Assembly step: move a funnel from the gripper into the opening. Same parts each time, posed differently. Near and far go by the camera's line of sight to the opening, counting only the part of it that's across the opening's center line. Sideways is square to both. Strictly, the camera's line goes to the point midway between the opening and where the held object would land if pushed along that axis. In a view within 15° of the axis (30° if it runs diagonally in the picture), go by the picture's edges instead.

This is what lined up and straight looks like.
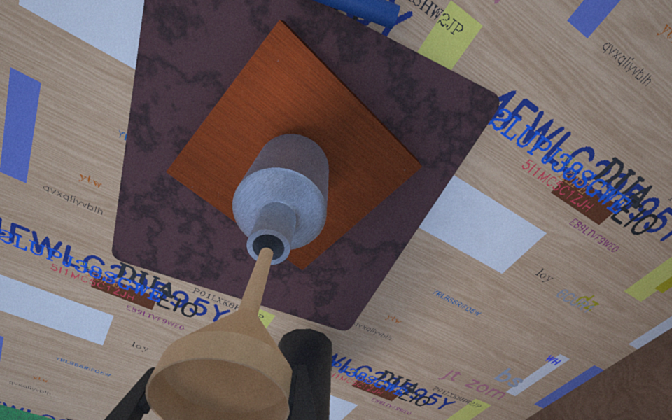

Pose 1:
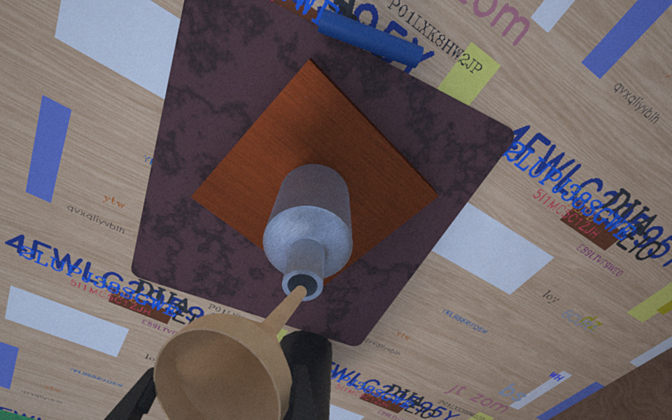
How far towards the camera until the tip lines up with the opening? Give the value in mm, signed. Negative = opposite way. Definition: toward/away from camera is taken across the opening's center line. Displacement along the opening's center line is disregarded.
-4

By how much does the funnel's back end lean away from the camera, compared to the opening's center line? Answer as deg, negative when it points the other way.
-17
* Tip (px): [300, 291]
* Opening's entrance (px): [302, 285]

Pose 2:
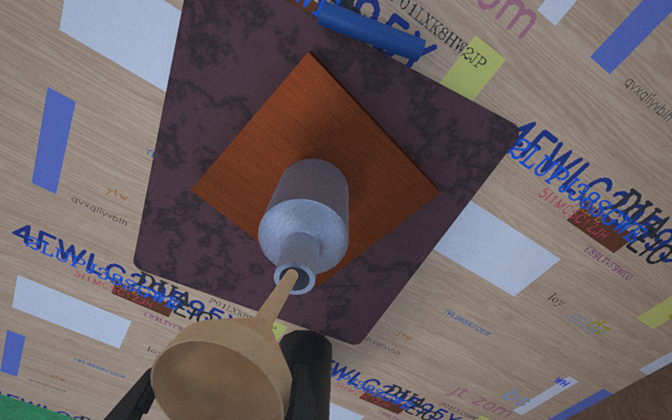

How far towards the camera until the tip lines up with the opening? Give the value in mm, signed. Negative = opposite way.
-8

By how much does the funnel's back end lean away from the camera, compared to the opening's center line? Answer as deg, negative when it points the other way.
-9
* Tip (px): [292, 274]
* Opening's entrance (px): [294, 279]

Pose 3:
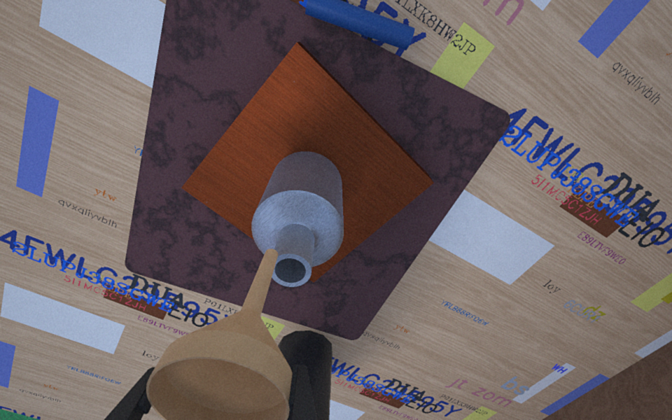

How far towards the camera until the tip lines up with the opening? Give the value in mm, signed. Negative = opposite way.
-11
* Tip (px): [271, 254]
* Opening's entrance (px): [290, 270]

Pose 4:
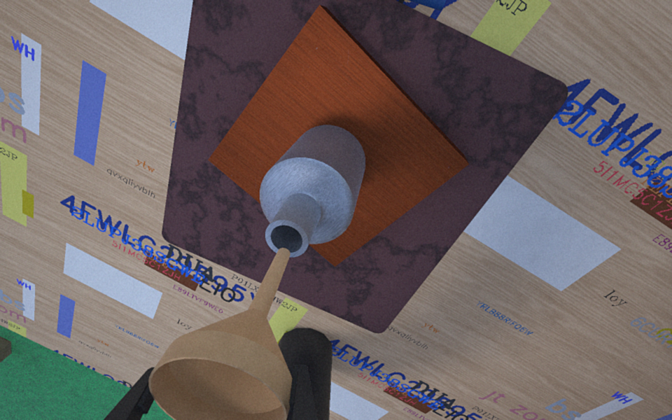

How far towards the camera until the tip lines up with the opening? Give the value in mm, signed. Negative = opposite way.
7

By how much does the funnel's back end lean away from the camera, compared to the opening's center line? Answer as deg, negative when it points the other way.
-1
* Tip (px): [284, 253]
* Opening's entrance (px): [286, 239]
